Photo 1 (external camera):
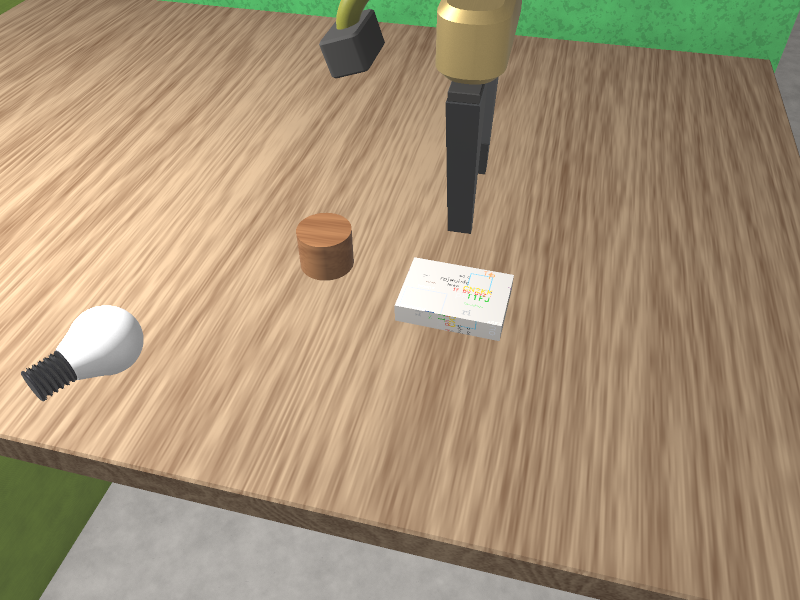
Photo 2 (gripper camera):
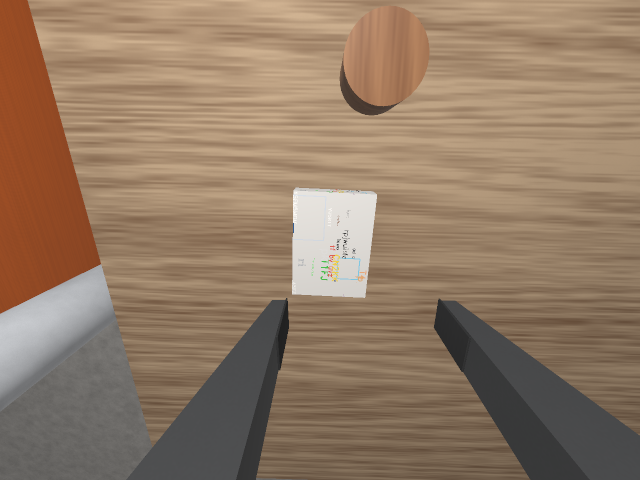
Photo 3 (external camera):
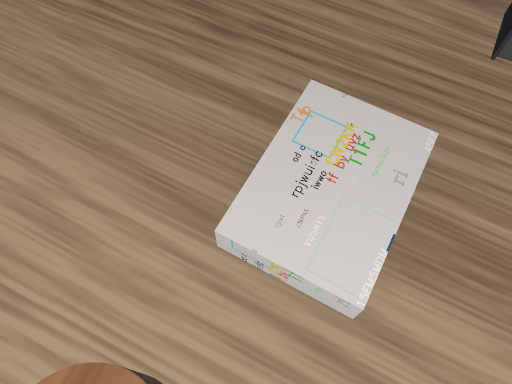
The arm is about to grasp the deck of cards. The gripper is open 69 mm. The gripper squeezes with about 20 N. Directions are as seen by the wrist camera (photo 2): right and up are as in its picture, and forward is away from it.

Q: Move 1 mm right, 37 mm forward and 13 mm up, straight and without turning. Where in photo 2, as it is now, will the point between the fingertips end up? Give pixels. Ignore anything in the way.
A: (352, 275)

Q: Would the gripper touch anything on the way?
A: No

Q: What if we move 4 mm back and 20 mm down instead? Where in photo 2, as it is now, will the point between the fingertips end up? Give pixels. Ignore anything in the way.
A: (363, 359)

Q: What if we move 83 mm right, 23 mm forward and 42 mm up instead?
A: (503, 226)

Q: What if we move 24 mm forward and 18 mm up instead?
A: (354, 269)

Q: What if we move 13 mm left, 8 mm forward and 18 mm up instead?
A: (333, 273)
